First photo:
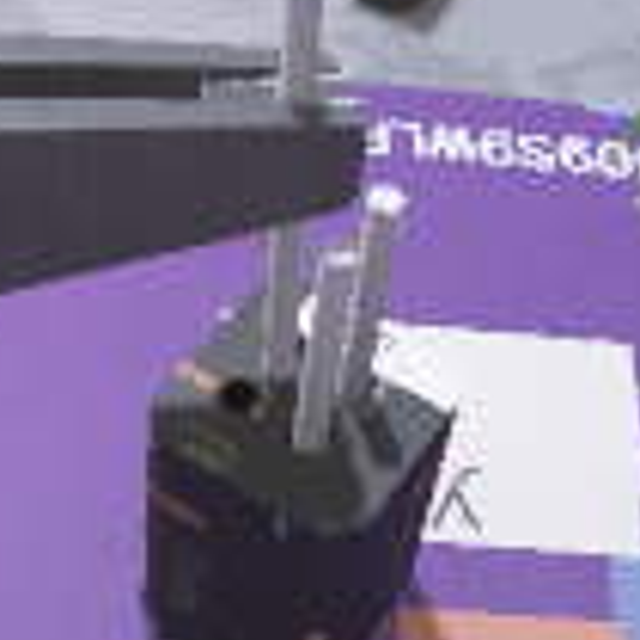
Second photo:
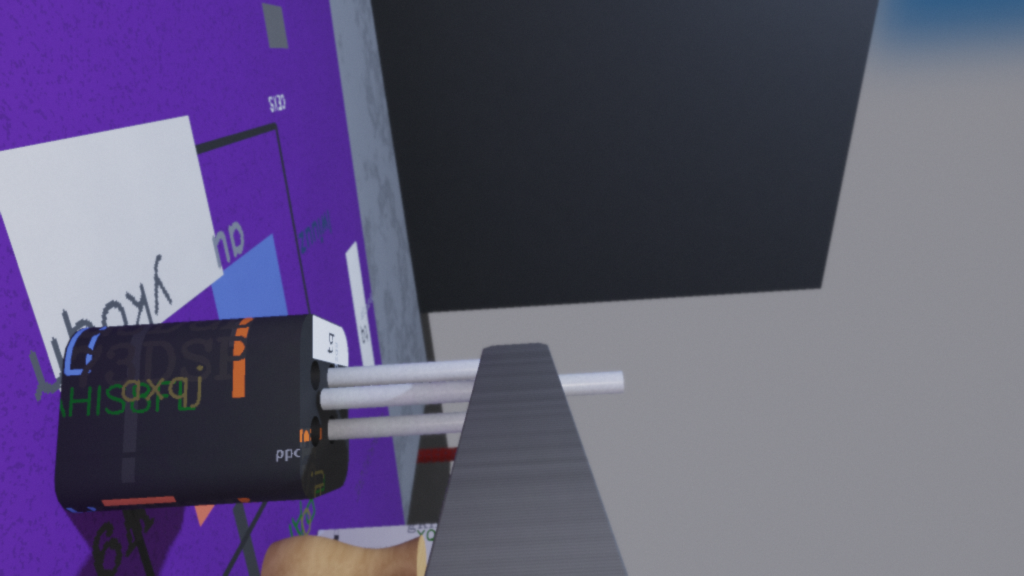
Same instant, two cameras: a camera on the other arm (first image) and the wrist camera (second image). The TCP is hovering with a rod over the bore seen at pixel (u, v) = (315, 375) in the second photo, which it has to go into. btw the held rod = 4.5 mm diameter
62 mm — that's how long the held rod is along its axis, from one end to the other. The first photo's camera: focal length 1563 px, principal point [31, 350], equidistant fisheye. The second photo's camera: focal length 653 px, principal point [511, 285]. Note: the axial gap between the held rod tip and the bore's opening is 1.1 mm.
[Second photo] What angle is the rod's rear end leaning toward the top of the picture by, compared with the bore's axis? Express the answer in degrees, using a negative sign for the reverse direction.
0.0
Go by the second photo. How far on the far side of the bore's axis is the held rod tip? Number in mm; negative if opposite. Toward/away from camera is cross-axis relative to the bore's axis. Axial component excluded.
1.9
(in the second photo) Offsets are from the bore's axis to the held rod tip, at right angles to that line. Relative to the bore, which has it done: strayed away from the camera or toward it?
away
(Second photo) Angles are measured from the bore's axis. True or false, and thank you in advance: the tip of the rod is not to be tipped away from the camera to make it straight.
True
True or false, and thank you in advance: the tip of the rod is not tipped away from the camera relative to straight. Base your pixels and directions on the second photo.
False
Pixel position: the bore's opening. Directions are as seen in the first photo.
[284, 344]
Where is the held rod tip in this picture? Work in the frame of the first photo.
[279, 367]
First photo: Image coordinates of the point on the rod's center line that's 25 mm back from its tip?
[288, 232]
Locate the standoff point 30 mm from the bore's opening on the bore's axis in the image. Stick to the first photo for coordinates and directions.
[304, 183]
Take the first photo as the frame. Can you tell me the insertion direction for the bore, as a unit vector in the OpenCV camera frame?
[0.03, 0.66, 0.75]
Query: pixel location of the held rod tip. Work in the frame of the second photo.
[324, 399]
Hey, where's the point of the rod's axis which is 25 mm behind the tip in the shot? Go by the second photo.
[442, 392]
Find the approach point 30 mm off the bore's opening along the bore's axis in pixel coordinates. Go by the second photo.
[459, 366]
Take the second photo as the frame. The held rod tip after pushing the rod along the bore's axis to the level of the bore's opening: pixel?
[318, 399]
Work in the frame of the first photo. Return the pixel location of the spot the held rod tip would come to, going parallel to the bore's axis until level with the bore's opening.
[278, 373]
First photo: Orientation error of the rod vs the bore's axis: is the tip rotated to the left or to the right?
Right
